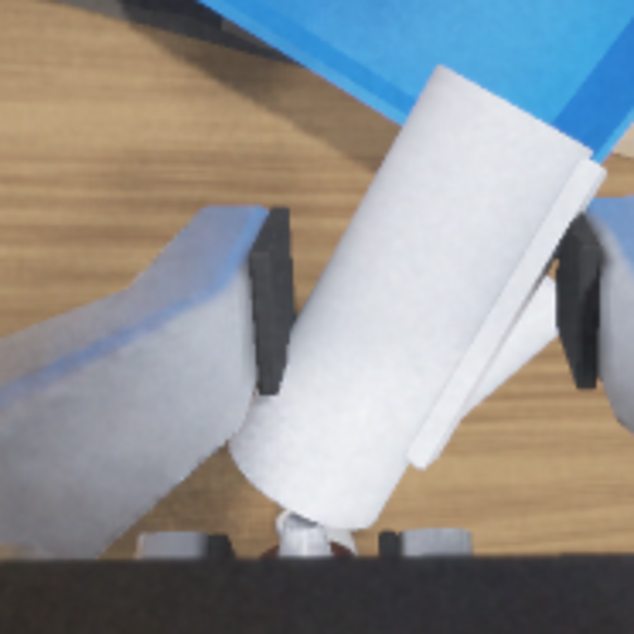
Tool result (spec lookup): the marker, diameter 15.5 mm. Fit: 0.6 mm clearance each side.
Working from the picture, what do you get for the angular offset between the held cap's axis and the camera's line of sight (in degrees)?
68°
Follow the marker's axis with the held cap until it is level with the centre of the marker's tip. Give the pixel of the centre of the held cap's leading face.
(305, 520)
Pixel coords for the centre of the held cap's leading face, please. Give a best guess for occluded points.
(302, 478)
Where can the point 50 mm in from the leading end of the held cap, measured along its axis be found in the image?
(509, 118)
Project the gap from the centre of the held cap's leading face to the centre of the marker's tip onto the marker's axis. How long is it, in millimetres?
5.9 mm
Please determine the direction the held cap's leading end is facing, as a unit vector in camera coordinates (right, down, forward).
[-0.49, 0.86, 0.17]
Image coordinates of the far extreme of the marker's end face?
(301, 510)
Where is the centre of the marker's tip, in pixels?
(302, 520)
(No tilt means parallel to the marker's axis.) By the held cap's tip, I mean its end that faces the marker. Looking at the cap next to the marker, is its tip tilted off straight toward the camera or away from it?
Its tip is tilted off toward the camera.
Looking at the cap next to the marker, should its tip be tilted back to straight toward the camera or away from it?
Its tip should be tilted back away from the camera.
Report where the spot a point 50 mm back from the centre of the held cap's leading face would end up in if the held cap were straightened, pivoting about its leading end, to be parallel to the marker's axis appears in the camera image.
(276, 66)
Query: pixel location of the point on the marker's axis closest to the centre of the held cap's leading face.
(299, 478)
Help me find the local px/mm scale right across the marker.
8.1
